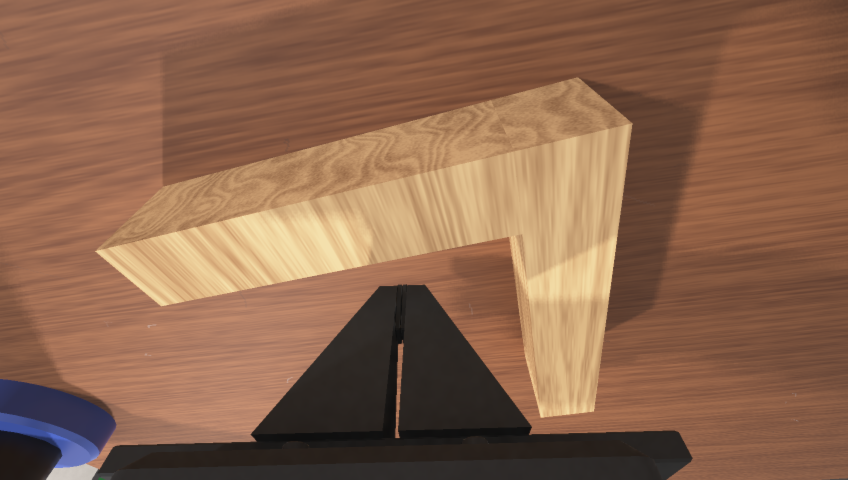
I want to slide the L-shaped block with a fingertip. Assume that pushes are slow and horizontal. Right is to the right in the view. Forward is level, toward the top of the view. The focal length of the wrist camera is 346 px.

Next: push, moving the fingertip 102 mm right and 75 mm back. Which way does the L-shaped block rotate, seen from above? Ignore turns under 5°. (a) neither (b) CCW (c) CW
b
